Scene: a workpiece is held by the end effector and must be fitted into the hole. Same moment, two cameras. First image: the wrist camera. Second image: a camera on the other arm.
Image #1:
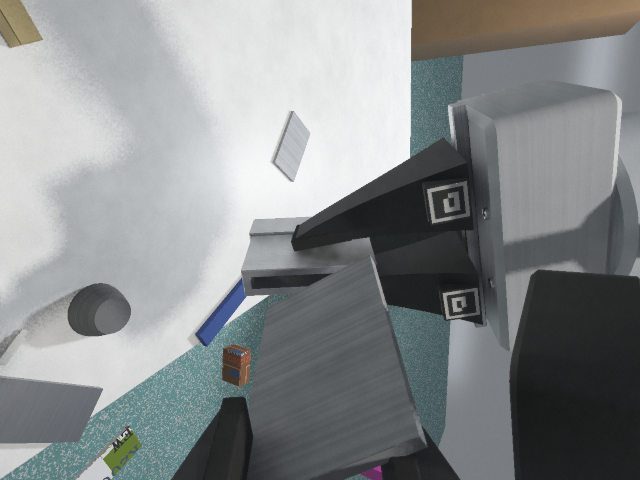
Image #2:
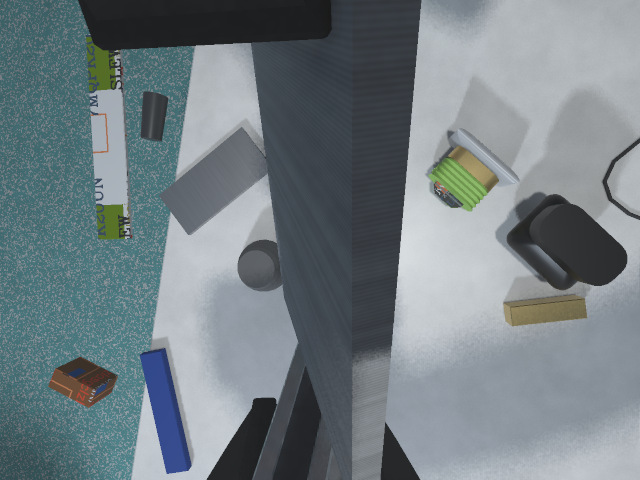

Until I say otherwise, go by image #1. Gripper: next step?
Twist the workpiece 28° clockwise, as seen from its tail end. Move the workpiece 4.4 mm left and 2.5 mm farther from the camera. Then guide it straight in.
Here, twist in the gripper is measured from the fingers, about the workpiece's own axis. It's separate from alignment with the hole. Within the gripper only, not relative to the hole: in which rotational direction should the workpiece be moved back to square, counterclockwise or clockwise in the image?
Clockwise
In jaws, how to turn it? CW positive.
+28°
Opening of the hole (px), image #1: (309,280)
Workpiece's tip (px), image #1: (319,285)
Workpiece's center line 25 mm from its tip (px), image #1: (320,322)
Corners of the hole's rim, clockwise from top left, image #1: (250,277), (368,271), (368,283), (252,289)
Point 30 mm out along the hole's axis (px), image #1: (308,324)
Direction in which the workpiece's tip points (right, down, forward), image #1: [-0.02, -0.44, 0.90]
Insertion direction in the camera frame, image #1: [-0.03, -0.45, 0.89]
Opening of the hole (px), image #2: (315,376)
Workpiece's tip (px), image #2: (319,373)
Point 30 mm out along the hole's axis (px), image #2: (304,275)
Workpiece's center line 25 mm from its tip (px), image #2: (312,281)
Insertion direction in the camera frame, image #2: [0.06, 0.84, 0.55]
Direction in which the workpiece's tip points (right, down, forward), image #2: [0.04, 0.84, 0.55]
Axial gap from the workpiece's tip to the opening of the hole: 7.4 mm
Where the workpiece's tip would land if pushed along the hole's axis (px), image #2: (321,394)
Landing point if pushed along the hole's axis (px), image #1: (319,275)
